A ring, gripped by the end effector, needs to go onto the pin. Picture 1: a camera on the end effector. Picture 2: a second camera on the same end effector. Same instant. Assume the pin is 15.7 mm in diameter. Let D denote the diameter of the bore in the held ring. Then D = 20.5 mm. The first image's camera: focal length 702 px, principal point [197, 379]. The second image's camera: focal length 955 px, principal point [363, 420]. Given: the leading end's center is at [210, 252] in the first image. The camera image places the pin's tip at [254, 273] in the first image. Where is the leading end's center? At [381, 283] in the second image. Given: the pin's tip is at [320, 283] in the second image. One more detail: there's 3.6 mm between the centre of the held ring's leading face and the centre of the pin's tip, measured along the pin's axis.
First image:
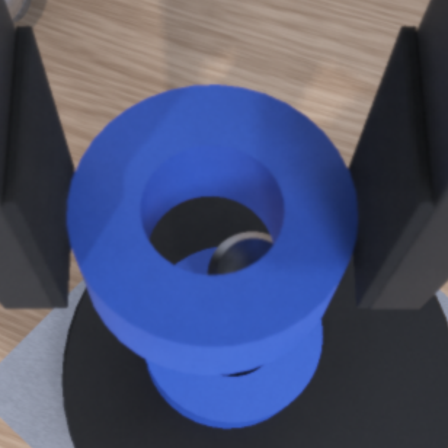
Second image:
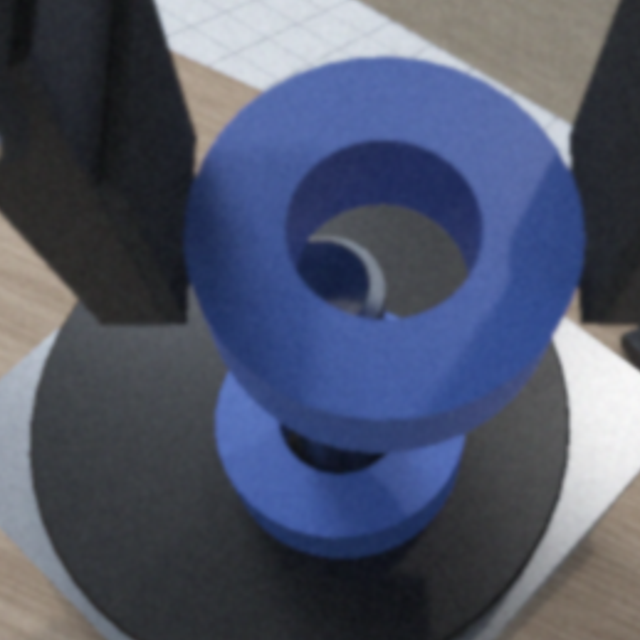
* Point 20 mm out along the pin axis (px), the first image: [271, 228]
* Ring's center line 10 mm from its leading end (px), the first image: [211, 223]
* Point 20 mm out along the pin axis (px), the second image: [305, 186]
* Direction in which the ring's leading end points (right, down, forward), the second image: [0.00, 0.26, 0.96]
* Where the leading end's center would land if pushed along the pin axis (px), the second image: [381, 298]
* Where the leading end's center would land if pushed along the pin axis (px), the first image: [209, 260]

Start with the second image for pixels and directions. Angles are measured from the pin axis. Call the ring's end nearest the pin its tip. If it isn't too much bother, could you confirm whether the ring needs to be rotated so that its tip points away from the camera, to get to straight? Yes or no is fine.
No

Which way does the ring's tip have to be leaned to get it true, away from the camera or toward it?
Toward

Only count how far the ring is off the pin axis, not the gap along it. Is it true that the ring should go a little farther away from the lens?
Yes

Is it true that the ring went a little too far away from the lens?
No

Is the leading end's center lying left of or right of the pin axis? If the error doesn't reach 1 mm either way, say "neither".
Right

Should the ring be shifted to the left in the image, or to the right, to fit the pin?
It should be shifted to the left.

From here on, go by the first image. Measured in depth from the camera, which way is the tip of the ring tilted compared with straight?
Toward the camera

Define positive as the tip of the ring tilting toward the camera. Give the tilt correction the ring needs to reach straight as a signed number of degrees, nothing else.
-5

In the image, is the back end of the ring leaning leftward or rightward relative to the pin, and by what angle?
Leftward, 3°

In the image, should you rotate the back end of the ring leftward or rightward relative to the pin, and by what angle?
Rightward, 3°
